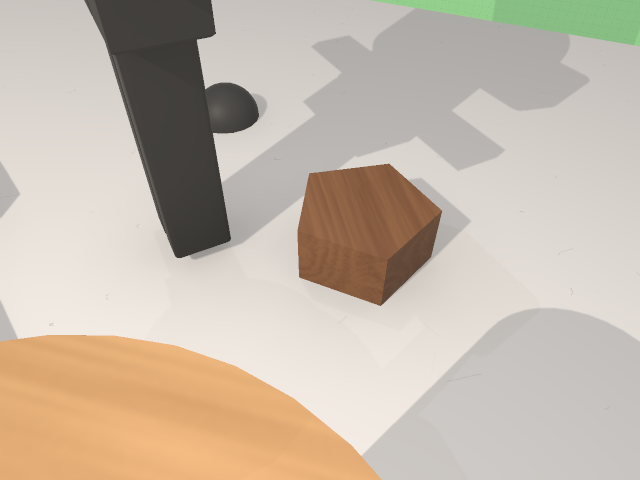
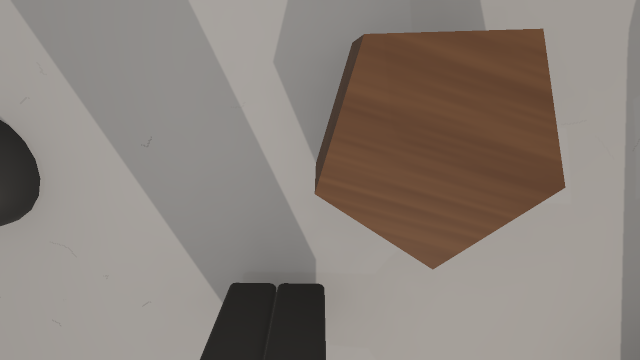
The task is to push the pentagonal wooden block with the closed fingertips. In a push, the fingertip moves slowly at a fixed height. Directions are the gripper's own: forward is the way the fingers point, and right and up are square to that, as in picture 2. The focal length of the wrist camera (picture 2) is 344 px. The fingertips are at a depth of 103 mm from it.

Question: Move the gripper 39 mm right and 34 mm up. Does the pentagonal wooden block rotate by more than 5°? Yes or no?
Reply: Yes
